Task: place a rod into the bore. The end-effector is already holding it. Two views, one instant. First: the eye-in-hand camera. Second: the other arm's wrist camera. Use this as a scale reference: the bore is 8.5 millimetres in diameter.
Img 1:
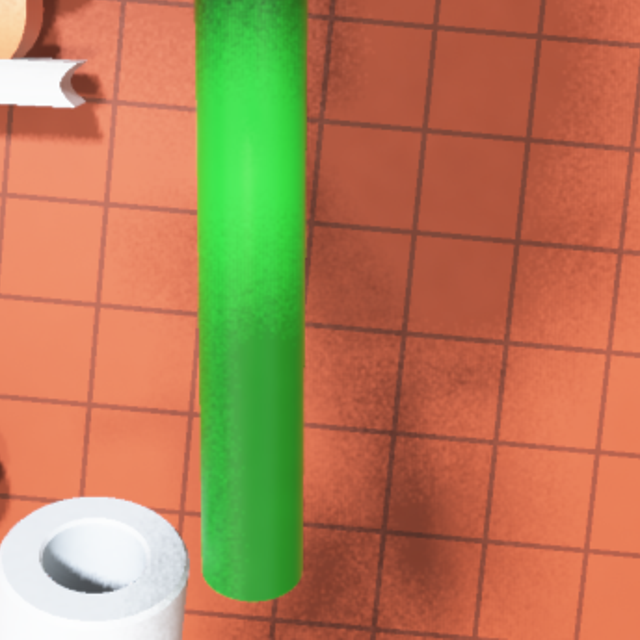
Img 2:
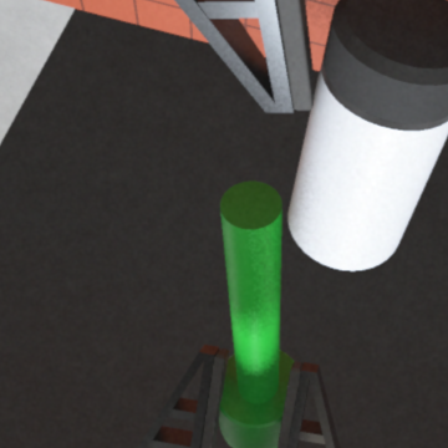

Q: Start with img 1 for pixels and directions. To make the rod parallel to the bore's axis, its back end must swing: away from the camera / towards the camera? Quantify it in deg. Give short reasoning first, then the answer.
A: If it were straight, the rod would be seen about 52° from end-on
It's seen about 54° from end-on
Its back end leans 54 - 52 = 2° away from the camera, so its tip points towards the camera
=> Towards, 2°
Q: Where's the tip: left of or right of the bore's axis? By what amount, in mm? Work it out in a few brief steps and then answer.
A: Tip at [252, 566], bore at [94, 553]
Gap along the axis ≈ 0.6 mm
Pushed straight in, it lands at [251, 572]
Its miss has a component of 157.7 px right
Scale that way ≈ 12.13 px/mm
Offset = 157.7 / 12.13 = 13.0 mm
=> Right, 13.0 mm
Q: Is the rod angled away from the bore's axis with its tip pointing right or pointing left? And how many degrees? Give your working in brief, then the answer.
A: Tip at [252, 566]
30 mm back along its center line: [251, 218]
If it were straight, that would be at [294, 225]
The difference has a component of 42.2 px left
At about 13.13 px/mm, that's 42.2 / 13.13 = 3.2 mm
Its back end leans asin(3.2 / 30) = 6° that way, so its tip points right
=> Right, 6°
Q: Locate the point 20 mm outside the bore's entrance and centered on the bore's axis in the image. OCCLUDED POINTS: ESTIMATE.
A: [113, 333]
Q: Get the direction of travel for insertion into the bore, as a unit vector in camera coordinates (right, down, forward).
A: [-0.10, 0.97, 0.22]
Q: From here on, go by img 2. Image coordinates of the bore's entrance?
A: [344, 223]
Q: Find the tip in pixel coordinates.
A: [251, 204]
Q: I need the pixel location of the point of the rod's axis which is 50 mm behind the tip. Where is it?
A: [257, 359]
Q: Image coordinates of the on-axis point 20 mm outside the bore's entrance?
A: [320, 296]
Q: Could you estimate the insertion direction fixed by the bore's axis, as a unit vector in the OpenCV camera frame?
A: [0.24, -0.62, -0.75]
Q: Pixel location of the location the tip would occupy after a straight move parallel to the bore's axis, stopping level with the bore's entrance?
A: [251, 202]
